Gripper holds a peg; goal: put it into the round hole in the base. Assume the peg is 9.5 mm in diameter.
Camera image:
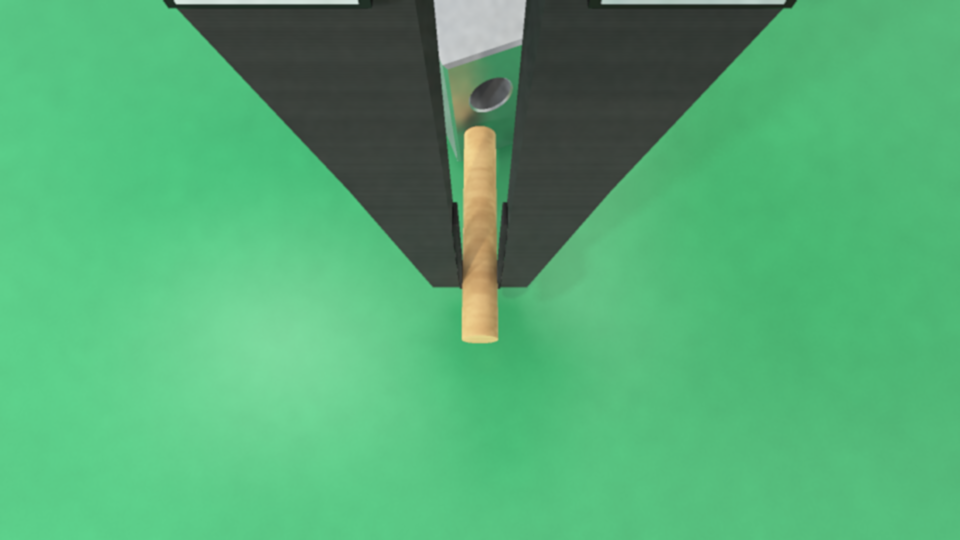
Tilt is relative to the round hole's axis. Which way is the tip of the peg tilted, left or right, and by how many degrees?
Right, 20 degrees

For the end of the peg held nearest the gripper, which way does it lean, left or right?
left

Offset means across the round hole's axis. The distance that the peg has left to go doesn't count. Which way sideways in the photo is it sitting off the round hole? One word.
left

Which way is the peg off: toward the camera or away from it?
Away from the camera, 10.7 mm.

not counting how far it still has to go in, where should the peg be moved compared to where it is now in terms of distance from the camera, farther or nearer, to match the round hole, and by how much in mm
nearer, 10.7 mm
